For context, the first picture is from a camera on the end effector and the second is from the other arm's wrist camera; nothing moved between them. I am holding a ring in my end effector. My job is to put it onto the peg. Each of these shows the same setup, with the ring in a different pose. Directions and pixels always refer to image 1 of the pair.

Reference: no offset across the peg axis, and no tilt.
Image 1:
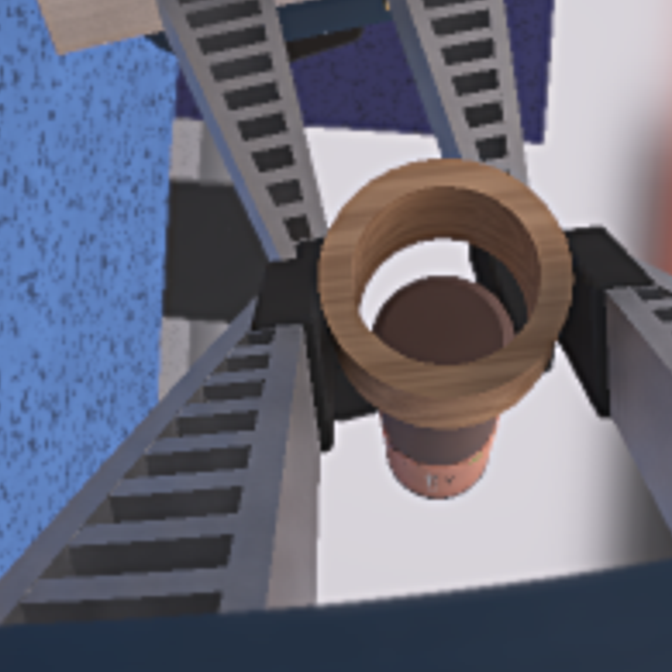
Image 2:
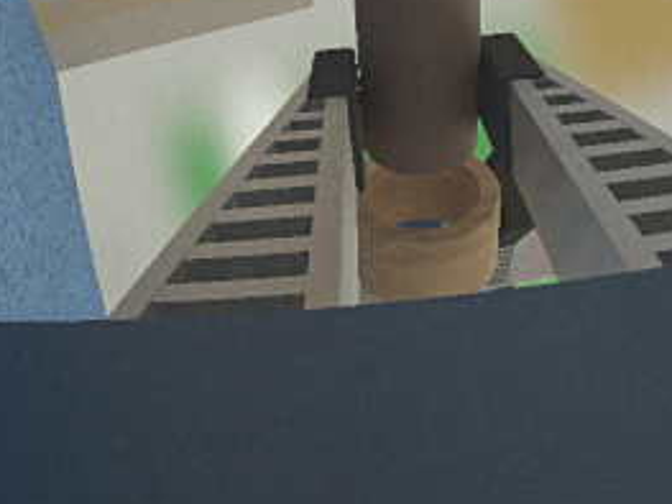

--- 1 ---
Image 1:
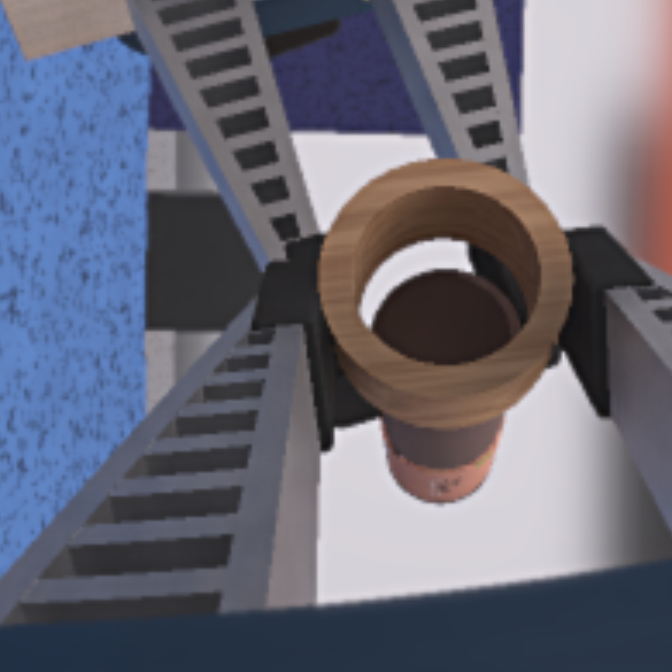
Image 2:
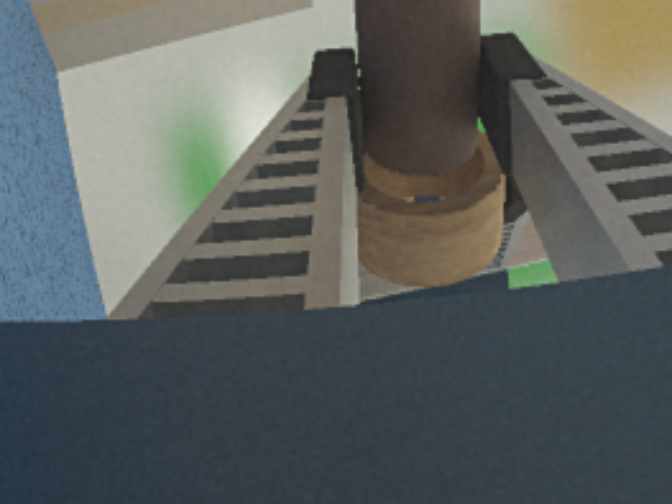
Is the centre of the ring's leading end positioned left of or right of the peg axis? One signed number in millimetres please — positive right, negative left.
-0.5

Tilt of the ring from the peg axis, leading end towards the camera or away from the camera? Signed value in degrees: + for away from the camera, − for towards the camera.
0
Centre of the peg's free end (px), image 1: (446, 337)
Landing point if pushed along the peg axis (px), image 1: (443, 322)
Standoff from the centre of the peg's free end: 1.8 mm

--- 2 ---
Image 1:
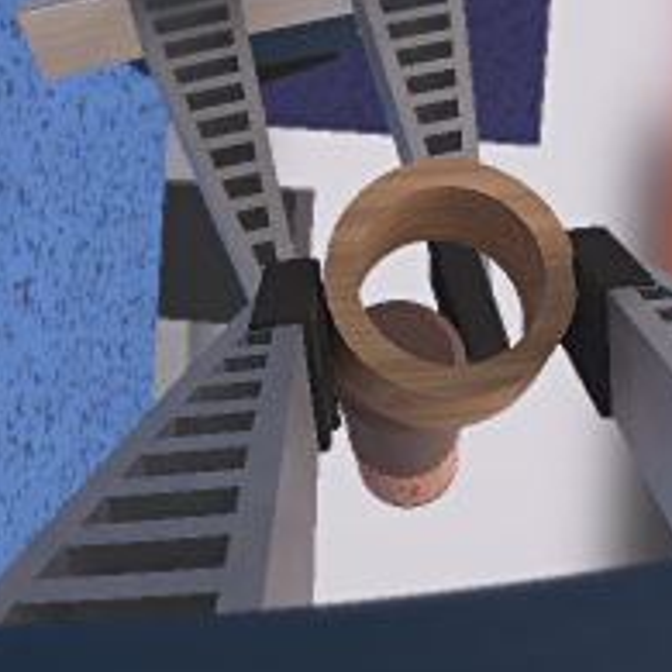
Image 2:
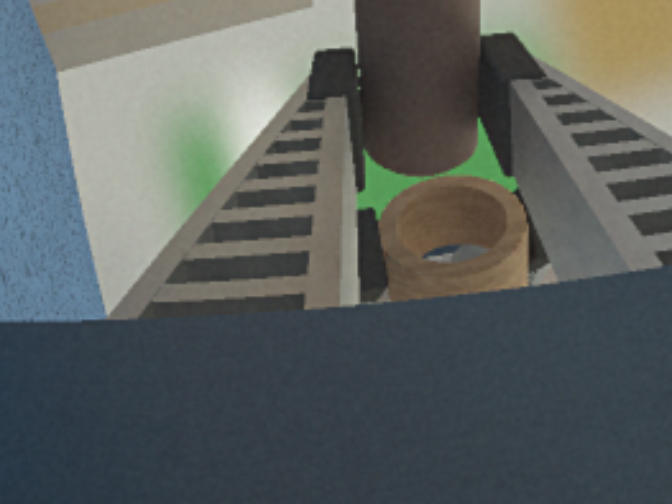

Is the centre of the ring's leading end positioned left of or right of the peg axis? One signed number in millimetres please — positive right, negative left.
6.7

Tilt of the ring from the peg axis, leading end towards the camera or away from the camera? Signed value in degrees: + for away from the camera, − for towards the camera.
0
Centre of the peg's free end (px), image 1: (397, 361)
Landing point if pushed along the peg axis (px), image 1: (437, 359)
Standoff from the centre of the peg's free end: 22.3 mm
